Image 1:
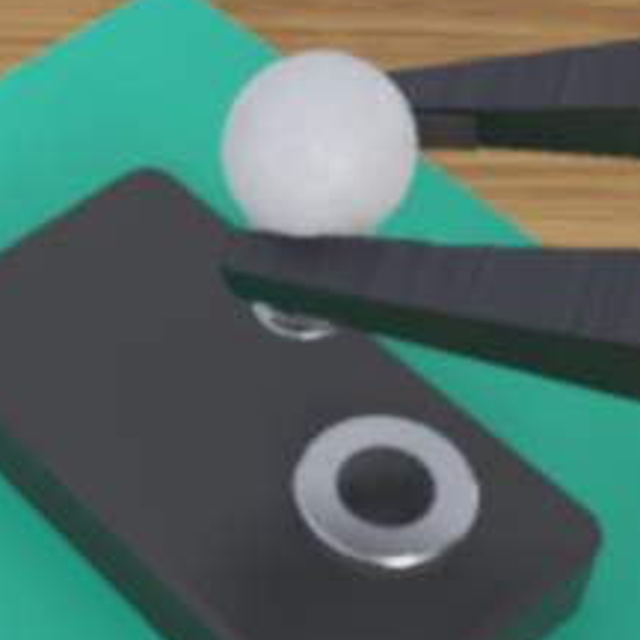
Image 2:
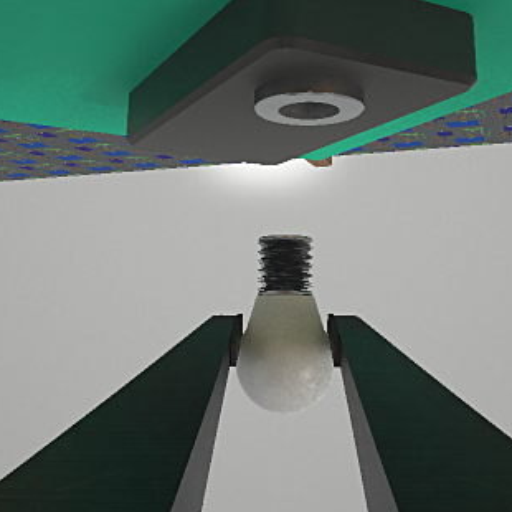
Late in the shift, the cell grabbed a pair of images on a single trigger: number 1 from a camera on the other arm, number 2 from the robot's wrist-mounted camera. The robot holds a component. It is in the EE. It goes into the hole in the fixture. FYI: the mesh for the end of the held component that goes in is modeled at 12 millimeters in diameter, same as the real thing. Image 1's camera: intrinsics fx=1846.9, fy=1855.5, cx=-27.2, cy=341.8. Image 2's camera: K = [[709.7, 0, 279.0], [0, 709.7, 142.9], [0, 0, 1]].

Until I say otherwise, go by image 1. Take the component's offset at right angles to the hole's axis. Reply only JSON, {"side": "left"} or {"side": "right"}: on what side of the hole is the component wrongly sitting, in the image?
{"side": "left"}

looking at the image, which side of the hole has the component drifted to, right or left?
left

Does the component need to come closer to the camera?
Yes.
